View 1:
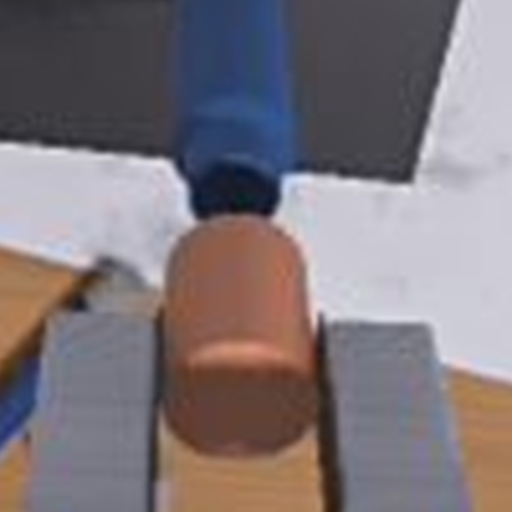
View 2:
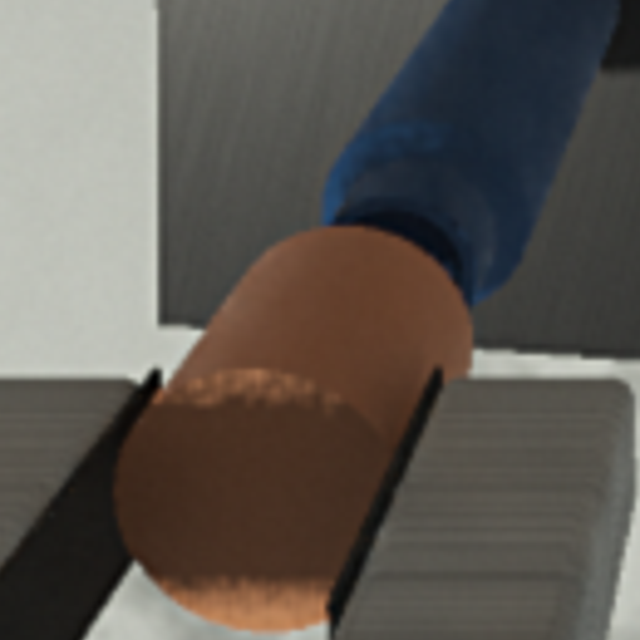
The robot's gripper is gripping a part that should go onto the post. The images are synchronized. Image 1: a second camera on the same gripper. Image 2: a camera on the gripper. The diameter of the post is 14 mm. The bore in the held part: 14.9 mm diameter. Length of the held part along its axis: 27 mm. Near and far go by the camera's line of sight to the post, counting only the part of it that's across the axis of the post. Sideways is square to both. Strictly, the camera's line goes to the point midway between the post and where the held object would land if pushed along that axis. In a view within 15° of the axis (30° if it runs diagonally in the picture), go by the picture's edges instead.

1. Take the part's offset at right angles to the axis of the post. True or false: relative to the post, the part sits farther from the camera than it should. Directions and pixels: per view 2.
False

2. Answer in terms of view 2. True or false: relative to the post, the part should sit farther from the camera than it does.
True

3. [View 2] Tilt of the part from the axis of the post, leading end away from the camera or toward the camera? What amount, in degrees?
0°

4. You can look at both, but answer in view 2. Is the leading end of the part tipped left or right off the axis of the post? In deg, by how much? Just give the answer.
0°
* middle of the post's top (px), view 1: (234, 196)
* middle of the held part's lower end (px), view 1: (235, 272)
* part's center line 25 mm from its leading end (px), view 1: (239, 394)
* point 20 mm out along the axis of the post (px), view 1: (237, 277)
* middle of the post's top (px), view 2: (396, 272)
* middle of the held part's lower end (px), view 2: (351, 339)
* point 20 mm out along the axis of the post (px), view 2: (342, 371)
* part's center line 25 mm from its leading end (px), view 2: (266, 490)
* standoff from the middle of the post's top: 17.0 mm
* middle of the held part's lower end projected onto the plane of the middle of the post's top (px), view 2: (396, 258)
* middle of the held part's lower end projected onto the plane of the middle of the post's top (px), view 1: (232, 204)
